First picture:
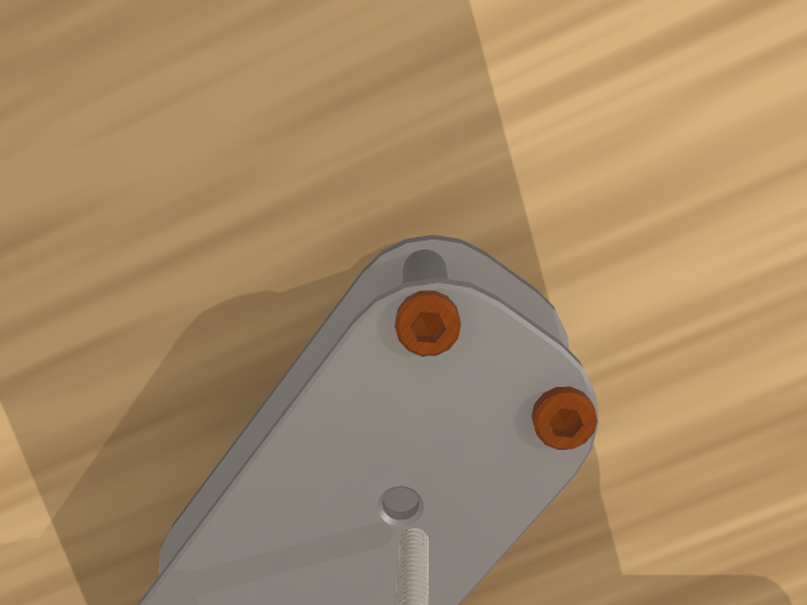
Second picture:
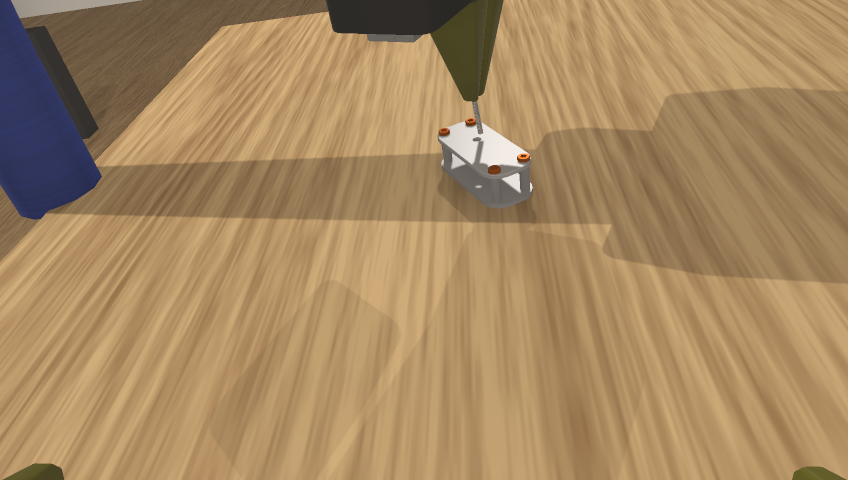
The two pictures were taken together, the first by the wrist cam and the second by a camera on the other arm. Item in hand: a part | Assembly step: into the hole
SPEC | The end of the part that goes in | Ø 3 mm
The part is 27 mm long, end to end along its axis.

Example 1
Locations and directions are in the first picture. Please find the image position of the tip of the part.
[414, 539]

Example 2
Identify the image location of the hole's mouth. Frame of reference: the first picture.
[400, 506]

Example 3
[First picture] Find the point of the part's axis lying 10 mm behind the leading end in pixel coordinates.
[412, 594]

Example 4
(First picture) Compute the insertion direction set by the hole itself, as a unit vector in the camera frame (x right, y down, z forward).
[0.01, -0.31, 0.95]

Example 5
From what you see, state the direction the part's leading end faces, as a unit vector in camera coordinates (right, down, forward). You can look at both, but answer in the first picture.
[0.03, -0.24, 0.97]

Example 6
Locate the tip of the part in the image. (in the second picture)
[480, 133]

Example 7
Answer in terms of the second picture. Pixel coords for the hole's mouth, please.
[476, 139]

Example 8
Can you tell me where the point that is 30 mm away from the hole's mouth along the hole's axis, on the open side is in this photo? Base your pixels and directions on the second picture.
[471, 85]

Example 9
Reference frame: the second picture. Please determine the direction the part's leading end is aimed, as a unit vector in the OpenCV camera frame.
[0.23, 0.78, 0.58]

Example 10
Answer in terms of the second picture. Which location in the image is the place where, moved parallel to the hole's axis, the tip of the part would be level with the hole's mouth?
[481, 138]

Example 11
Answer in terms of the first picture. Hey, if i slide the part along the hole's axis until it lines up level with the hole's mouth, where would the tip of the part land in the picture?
[414, 523]

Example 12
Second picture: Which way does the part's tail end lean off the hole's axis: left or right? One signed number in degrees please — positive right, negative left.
-5

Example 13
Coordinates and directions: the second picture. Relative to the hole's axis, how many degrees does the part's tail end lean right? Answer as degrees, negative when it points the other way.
-5

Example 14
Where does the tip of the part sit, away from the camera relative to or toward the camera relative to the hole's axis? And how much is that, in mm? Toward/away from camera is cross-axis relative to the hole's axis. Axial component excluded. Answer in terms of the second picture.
0 mm

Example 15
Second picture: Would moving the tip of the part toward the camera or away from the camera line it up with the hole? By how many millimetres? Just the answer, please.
0 mm

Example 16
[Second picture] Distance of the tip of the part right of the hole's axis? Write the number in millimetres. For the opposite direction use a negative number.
+2

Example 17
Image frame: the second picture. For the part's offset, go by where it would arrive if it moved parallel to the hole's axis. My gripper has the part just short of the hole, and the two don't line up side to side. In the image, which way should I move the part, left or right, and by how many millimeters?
Left, 2 mm

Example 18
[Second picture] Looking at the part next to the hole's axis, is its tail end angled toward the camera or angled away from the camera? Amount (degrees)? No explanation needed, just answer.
Away, 1 degree
